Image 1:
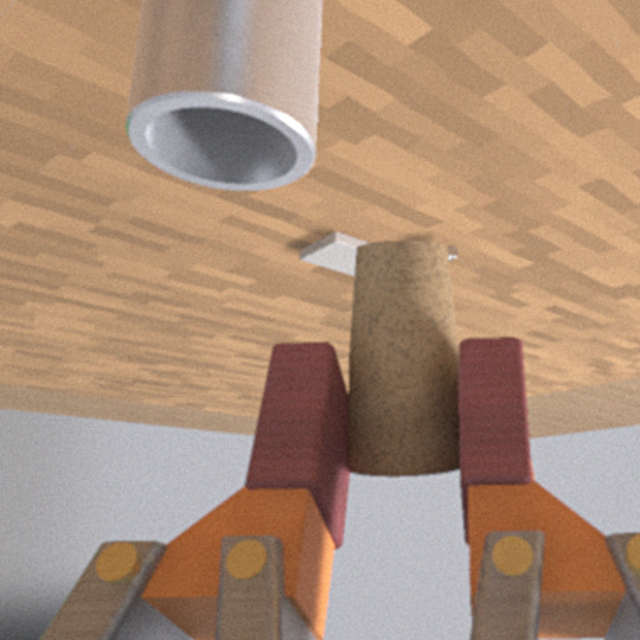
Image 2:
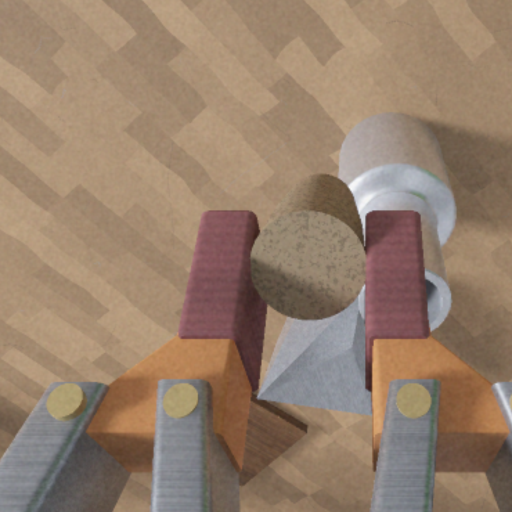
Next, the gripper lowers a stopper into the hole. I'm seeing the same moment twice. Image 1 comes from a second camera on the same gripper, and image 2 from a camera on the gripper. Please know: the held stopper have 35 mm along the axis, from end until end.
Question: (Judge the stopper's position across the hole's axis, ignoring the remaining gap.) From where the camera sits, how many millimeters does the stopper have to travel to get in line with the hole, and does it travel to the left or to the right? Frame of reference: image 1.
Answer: 24.9 mm, to the left

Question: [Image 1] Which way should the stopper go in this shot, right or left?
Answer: It should go left.

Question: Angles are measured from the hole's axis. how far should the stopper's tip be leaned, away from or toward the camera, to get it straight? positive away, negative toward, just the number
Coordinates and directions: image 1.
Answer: +14°

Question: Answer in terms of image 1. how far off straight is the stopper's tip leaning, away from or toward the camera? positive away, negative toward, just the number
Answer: -14°

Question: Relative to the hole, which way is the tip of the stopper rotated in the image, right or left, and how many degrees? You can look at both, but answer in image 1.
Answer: Left, 3 degrees

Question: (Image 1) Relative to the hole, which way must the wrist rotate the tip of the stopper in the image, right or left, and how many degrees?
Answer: Right, 3 degrees

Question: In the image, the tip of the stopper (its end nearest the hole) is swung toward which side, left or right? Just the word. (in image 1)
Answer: left

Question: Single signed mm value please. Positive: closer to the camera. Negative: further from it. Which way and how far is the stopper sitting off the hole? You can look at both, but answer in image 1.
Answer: -22.7

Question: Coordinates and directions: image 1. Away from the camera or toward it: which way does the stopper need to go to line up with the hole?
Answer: toward
